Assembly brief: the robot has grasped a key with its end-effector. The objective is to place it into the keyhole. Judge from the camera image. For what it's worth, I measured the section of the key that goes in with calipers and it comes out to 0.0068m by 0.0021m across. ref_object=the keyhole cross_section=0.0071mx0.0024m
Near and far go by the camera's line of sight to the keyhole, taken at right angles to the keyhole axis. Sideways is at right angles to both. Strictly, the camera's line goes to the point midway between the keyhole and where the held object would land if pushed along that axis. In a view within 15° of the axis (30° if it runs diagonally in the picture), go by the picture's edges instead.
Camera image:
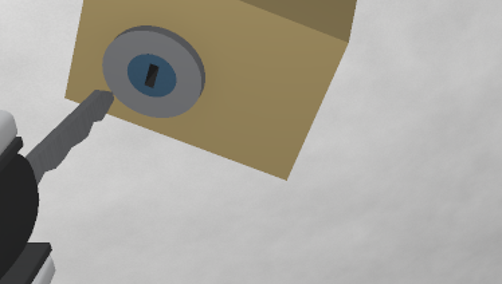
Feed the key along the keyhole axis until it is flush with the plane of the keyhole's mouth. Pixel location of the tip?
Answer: (130, 71)

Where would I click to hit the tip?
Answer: (109, 95)

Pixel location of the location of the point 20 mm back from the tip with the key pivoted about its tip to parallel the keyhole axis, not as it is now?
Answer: (58, 153)

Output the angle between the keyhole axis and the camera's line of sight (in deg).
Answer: 41°

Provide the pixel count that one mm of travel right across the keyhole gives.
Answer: 4.0

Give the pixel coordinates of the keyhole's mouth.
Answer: (151, 75)

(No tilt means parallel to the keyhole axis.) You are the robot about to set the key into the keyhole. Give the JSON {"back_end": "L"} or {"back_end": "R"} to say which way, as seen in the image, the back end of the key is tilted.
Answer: {"back_end": "L"}

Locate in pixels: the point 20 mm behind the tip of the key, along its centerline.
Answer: (53, 151)

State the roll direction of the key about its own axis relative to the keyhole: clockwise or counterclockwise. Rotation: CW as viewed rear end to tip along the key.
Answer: counterclockwise

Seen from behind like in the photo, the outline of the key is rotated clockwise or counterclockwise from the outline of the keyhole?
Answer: counterclockwise
